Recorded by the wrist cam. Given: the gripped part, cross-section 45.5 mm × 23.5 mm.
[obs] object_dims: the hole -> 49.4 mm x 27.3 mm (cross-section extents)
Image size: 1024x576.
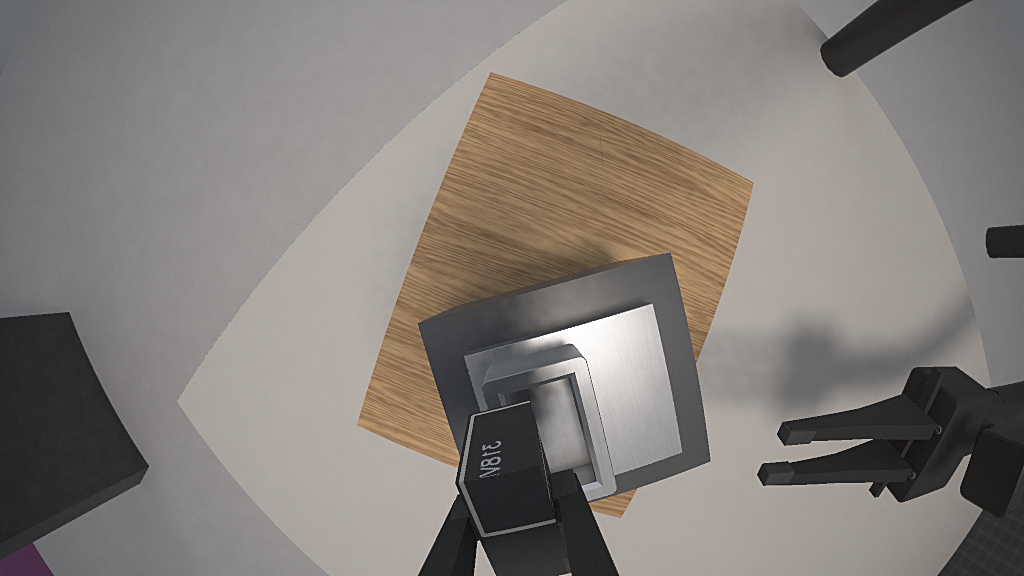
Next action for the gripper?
Tilt the gripped part's rear end 6 degrees nearer to the camera, pivoting on its leading end. Shift the gripped part 15.4 mm to the right and 2.0 mm nearer to the camera. Then guide it straight in.
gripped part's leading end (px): (515, 457)
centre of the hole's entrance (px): (552, 443)
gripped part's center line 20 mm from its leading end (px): (516, 485)
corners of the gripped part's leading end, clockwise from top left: (468, 414), (529, 399), (557, 493), (502, 506)
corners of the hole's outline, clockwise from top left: (503, 396), (571, 378), (597, 483), (535, 500)
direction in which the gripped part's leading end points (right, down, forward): [-0.01, -0.12, 0.99]
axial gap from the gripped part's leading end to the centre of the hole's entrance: 6.3 mm
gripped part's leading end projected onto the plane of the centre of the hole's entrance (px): (515, 450)
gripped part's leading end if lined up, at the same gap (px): (554, 449)
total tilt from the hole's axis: 6 degrees
